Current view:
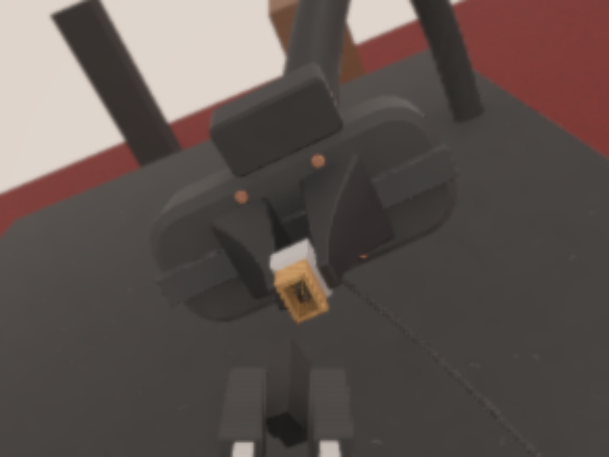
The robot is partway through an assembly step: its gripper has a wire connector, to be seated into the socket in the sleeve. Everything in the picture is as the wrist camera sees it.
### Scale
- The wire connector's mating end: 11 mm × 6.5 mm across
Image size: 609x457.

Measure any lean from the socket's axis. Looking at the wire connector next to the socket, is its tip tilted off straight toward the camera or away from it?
Its tip is tilted off toward the camera.
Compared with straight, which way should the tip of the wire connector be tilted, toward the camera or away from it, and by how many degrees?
Away from the camera, 15°
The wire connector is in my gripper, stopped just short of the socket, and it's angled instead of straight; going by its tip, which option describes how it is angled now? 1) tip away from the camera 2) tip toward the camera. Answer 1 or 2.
2
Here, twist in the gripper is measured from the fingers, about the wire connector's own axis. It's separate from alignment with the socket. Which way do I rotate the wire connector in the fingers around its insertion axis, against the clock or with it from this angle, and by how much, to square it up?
With the clock, 30°
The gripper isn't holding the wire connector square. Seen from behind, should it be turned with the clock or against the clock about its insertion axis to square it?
It should be turned with the clock.
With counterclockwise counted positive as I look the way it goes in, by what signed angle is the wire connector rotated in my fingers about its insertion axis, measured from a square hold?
30°
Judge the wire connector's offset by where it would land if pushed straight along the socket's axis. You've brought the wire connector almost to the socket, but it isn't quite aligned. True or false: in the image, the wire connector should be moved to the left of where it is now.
False
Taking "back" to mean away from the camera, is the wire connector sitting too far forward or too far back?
too far back
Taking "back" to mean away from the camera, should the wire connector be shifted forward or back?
forward
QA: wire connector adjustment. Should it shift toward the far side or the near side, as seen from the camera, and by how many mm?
Near side, 1.9 mm
